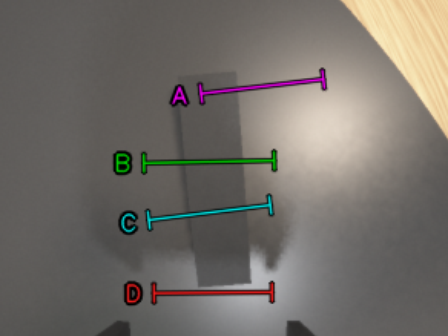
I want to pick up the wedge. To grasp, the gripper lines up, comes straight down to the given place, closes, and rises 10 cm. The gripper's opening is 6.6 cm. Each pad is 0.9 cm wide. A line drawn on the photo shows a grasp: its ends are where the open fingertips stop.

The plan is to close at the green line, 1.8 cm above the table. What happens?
The fingers miss it, and close on air.
